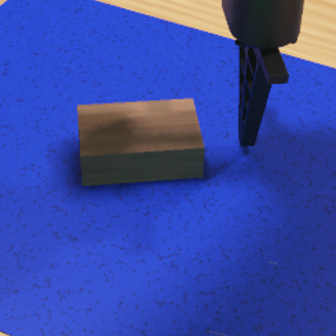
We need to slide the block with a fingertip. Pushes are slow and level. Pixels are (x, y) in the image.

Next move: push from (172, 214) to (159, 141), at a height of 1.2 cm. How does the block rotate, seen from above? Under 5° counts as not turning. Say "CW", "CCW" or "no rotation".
CCW
